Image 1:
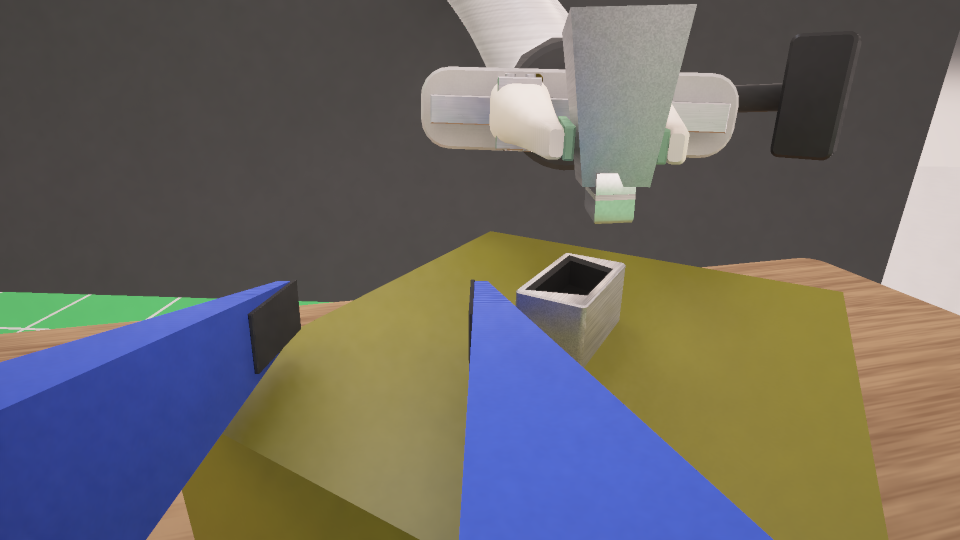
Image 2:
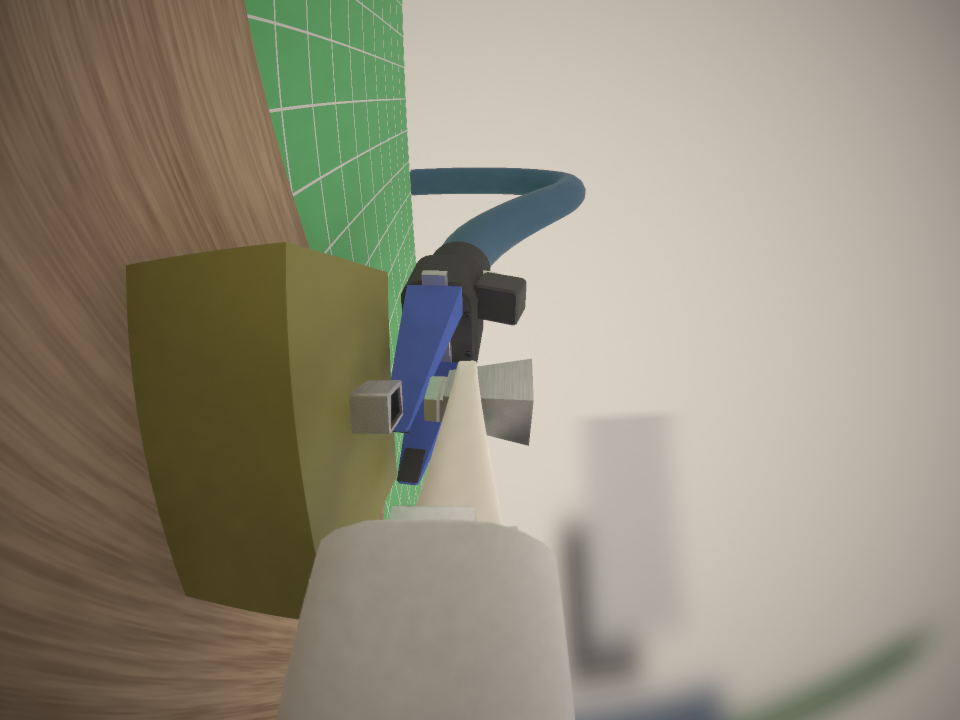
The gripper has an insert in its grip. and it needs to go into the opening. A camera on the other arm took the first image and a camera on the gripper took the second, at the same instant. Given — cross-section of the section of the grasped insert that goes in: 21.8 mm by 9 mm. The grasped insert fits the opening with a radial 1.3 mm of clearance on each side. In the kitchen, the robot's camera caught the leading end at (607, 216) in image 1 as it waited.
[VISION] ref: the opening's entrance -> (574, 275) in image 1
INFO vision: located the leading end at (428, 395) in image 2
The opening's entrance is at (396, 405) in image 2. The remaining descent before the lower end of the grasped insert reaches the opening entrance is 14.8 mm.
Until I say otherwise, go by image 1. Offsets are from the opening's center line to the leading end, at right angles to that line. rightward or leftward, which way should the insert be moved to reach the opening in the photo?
leftward
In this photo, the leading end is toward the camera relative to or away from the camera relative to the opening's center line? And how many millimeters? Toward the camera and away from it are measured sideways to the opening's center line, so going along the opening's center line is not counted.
away, 3.2 mm
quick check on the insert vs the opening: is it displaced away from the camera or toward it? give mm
away from the camera, 3.2 mm
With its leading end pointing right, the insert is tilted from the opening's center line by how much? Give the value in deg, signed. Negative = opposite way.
+2
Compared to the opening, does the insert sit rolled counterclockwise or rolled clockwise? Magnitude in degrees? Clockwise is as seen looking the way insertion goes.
counterclockwise, 25°
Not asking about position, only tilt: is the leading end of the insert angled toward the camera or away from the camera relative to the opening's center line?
toward
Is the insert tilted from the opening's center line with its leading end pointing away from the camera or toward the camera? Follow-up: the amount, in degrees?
toward, 5°
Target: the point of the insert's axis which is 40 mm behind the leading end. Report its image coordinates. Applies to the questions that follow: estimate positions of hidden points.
(619, 34)
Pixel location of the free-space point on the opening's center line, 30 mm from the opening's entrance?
(583, 152)
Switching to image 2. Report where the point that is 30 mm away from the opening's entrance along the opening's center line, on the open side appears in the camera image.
(464, 405)
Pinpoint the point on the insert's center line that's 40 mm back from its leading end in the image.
(523, 400)
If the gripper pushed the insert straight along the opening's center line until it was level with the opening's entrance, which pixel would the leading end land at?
(393, 396)
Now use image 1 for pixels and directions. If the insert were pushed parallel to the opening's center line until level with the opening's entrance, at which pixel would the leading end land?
(602, 273)
